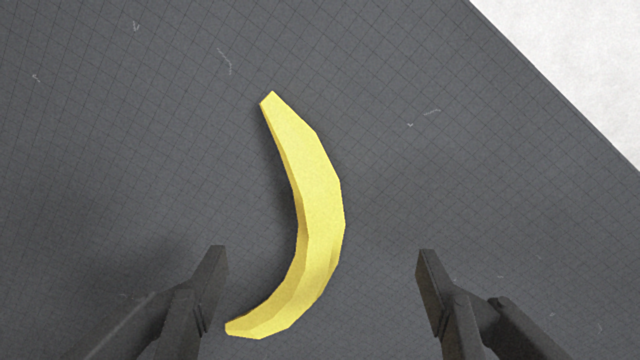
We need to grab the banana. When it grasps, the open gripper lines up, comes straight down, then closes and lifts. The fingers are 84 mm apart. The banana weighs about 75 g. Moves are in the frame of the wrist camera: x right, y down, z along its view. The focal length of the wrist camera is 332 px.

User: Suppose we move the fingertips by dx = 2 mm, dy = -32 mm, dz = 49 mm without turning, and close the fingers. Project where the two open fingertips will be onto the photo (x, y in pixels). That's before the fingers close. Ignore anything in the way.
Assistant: [253, 185] and [395, 187]

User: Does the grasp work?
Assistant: Yes.
